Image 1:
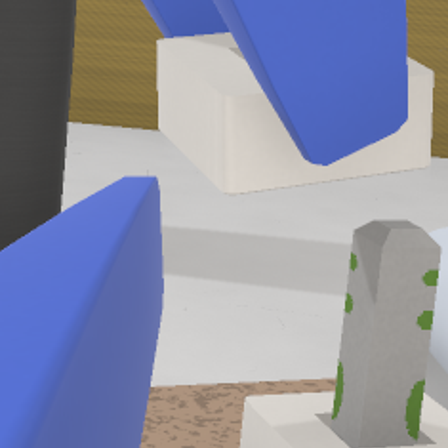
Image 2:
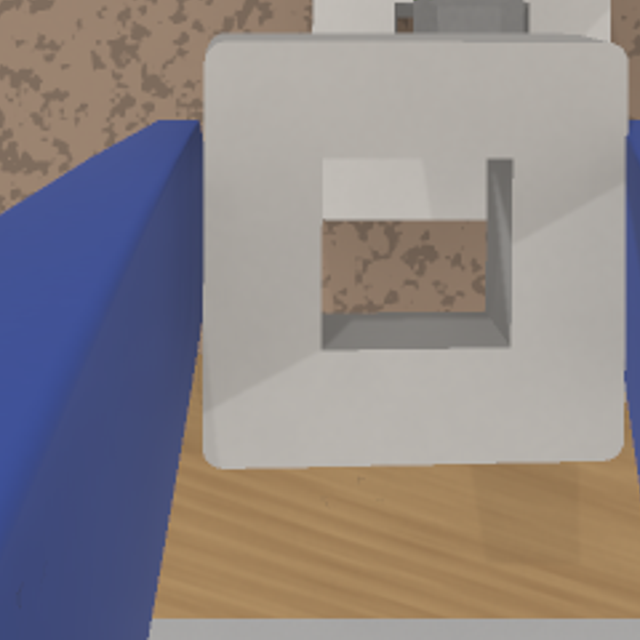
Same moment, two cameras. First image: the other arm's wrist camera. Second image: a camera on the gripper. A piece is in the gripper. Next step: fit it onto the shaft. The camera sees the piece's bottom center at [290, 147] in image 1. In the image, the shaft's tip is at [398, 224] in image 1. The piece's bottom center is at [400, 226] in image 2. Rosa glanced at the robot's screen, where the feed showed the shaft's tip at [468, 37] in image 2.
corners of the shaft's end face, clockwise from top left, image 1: [374, 219], [406, 219], [423, 229], [391, 229]
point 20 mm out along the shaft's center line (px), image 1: [416, 77]
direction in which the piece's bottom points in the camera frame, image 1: [-0.02, 0.96, 0.29]
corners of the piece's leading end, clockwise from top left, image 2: [206, 32], [592, 33], [588, 414], [205, 421]
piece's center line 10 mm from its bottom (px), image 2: [413, 247]
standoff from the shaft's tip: 9.1 mm
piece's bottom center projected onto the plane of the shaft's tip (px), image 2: [401, 226]
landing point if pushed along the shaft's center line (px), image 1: [282, 213]
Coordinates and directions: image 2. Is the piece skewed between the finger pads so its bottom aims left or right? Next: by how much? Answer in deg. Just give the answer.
6° left
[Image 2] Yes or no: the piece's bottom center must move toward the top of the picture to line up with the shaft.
yes
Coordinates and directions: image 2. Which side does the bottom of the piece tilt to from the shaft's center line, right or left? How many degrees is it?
6° left
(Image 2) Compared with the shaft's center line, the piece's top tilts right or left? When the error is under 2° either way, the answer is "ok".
right
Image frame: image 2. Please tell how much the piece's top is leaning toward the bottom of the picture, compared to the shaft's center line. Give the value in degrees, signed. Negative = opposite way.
9
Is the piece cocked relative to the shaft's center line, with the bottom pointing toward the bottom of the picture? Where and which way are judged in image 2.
no
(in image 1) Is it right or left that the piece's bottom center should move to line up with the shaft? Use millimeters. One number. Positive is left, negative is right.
-15.6
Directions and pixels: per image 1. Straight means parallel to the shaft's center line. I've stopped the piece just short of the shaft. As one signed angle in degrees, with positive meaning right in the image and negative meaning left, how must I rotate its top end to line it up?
5°
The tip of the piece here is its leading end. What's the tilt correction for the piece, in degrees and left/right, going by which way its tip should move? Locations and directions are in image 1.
5° left
